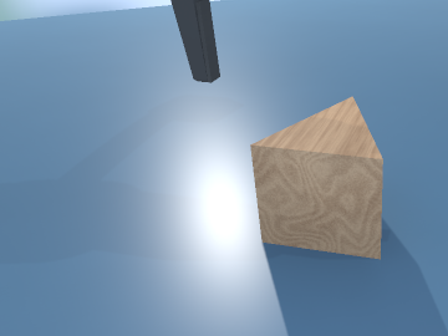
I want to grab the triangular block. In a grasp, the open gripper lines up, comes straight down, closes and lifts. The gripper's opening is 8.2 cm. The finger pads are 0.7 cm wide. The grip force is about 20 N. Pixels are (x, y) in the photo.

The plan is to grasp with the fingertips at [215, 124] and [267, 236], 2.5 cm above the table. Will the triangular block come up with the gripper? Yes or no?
No
